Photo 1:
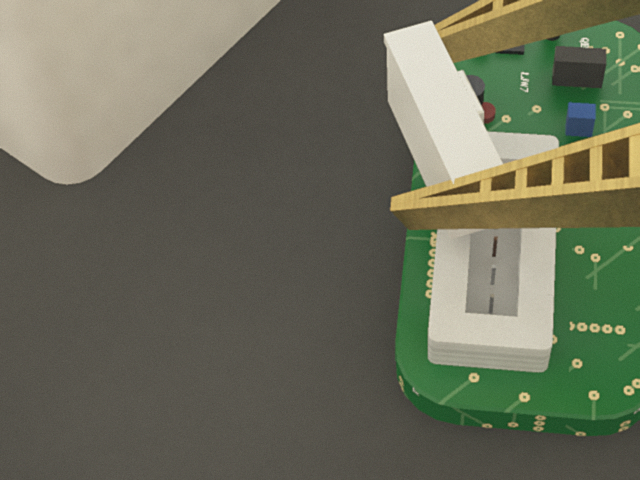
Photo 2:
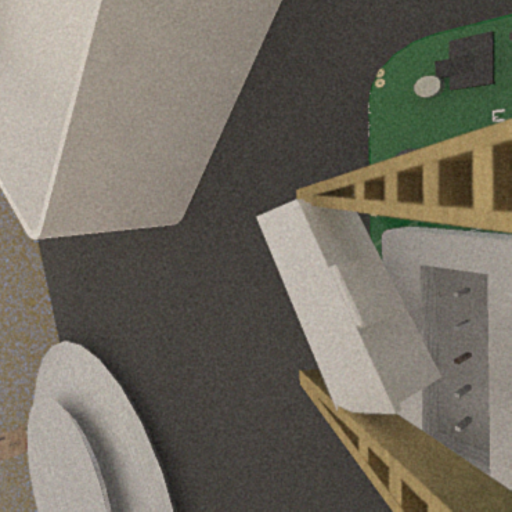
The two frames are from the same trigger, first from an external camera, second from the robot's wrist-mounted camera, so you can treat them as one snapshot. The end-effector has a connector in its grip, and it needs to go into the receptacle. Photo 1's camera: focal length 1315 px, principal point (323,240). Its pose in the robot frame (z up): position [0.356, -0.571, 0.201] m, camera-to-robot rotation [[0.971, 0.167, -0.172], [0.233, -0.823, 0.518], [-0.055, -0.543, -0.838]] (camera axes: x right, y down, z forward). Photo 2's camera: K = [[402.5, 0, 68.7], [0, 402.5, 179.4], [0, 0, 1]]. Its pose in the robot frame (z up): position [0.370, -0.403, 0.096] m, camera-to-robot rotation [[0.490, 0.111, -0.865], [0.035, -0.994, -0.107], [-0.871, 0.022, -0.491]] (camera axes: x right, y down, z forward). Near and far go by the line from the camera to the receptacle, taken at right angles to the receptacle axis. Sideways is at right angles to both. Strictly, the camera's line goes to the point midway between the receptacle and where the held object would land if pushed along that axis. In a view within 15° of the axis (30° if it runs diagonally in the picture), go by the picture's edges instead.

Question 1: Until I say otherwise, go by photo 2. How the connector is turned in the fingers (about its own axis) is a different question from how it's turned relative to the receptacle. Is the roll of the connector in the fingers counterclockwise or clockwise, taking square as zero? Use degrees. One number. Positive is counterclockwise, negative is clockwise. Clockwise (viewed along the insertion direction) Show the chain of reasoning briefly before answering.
Across its leading end, its midline runs from (331,206) to (414,377)
Square in the fingers, that would run from (368,201) to (370,369)
So it's rolled about 25° counterclockwise
Final answer: 25
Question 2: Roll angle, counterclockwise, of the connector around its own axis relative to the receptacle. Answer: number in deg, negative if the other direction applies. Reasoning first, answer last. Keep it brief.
Across its leading end, its midline runs from (331,206) to (414,377)
Matched to the receptacle, that would run from (368,201) to (370,369)
So it's rolled about 25° counterclockwise
Final answer: 25
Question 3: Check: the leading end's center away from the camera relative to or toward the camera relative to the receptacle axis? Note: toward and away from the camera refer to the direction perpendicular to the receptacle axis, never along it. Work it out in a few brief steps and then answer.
Photo 2: leading end at (369,285), receptacle at (453,363)
Photo 1: leading end at (440,162), receptacle at (496,233)
Let g be the gap along the axis, d the offset away from photo 2's camera, and s the offset downward in photo 2
s ≈ -16.2 mm
In photo 2 it looks -0.2 mm out along the axis: 0.43 g + 0.89 d + 0.16 s = -0.2
In photo 1 it looks 11.9 mm out along the axis: 0.55 g - 0.56 d - 0.62 s = 11.9
Solving: g = 4.1 mm, d = 0.7 mm
Final answer: Away
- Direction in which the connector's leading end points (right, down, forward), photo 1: [0.05, 0.54, 0.84]
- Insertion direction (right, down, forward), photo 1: [0.05, 0.54, 0.84]
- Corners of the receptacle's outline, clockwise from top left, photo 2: (419,264), (487,274), (490,474), (422,443)
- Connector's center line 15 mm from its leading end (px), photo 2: (326,298)
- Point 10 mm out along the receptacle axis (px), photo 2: (428,378)
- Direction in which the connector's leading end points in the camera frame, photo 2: [0.87, -0.02, 0.49]
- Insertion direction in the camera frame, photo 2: [0.87, -0.02, 0.49]
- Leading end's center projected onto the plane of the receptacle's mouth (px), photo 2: (379,282)
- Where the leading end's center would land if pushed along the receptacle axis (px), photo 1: (439,175)
